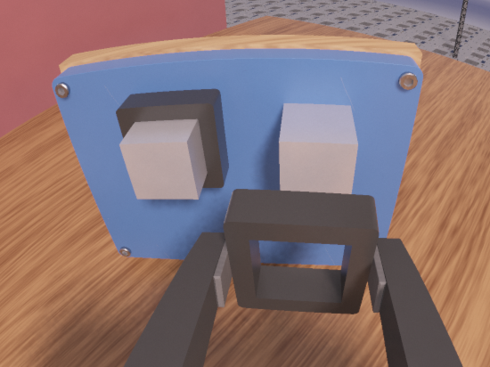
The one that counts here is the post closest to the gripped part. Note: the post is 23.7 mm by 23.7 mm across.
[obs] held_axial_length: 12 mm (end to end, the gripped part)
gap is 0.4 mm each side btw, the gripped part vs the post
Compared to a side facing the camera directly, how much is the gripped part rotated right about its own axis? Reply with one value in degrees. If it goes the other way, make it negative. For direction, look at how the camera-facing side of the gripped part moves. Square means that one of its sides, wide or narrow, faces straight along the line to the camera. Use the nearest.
-1.4
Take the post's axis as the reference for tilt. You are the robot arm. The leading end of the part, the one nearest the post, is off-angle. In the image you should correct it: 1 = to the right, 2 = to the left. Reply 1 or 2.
2
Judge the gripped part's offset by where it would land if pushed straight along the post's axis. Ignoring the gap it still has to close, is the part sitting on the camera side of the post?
No
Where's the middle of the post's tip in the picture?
x=317, y=174
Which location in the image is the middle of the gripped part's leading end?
x=301, y=240
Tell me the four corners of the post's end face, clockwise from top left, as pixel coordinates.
x=279, y=141, x=358, y=144, x=350, y=203, x=280, y=201
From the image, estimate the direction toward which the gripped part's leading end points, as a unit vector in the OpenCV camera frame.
[0.08, -0.73, 0.68]
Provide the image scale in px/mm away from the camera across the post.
2.5
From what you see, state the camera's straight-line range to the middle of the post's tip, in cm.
12.1 cm
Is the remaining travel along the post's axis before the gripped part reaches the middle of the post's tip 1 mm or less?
no
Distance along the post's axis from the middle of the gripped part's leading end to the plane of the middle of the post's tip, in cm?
2.4 cm
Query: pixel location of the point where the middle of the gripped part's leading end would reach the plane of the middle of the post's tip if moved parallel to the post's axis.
x=303, y=186
